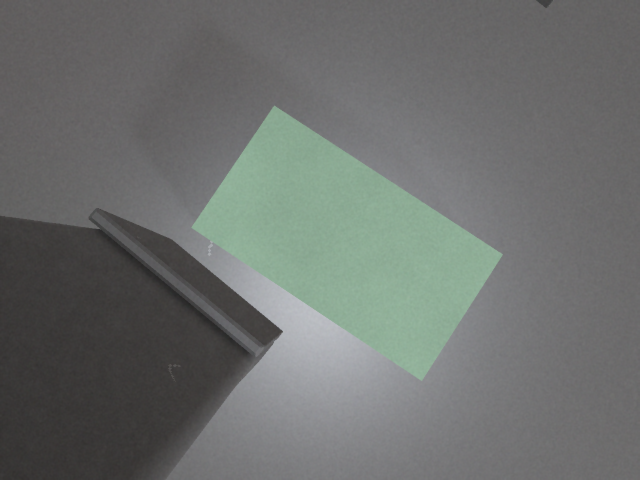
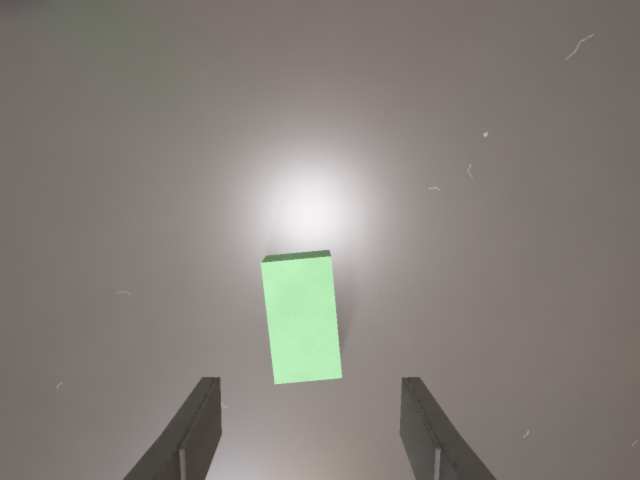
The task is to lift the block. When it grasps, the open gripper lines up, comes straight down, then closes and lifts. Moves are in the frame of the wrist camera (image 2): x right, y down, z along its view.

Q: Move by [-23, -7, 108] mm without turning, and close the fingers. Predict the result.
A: A finger hits the block on the way in.
